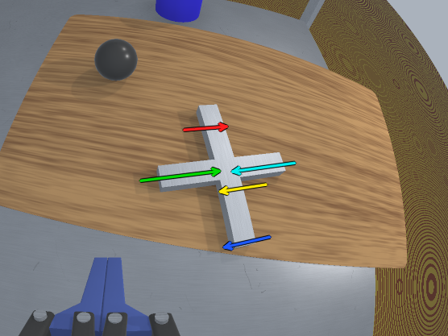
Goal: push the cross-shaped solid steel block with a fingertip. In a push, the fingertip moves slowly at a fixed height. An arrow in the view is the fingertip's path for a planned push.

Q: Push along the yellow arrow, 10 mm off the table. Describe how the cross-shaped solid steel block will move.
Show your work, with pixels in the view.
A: The push goes from (266, 184) to (220, 191).
In the view, it goes mostly left.
The center of mass is at (225, 171).
The push's line passes below the center of mass.
Pushing left, below the center of mass, turns it clockwise.
Answer: It slides, and turns clockwise by about 20° (seen from above).
